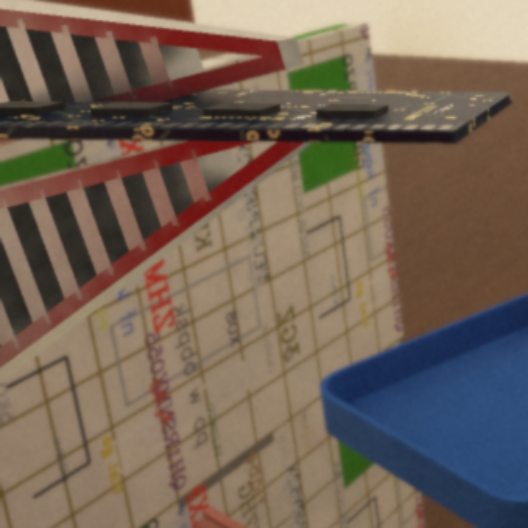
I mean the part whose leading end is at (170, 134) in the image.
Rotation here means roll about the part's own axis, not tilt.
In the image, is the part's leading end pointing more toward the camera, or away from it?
toward
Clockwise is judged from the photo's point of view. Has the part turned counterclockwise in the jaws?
no
